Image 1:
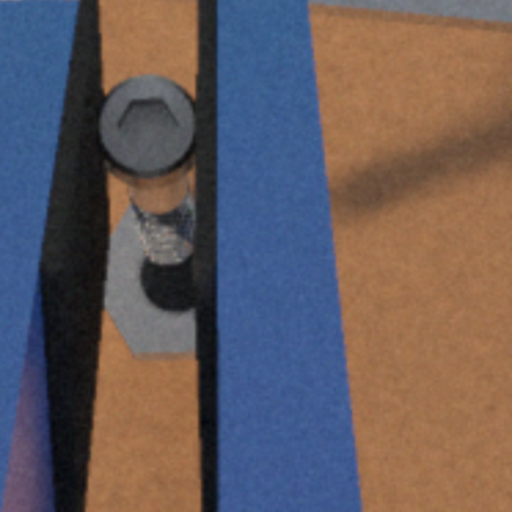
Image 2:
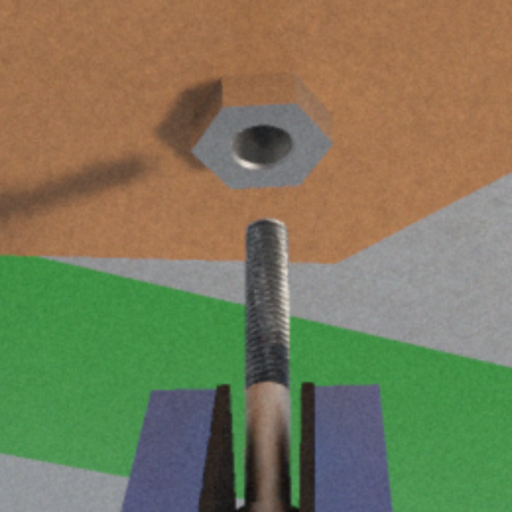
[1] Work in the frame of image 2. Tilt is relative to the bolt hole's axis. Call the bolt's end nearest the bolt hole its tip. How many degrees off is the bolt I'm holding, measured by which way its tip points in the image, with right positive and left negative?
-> 2.3°
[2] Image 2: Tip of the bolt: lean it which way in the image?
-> Left
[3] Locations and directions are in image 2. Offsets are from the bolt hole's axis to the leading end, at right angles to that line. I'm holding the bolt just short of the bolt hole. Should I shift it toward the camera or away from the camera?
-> I should shift it toward the camera.
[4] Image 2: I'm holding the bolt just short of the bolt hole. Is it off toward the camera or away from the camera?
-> It's off away from the camera.
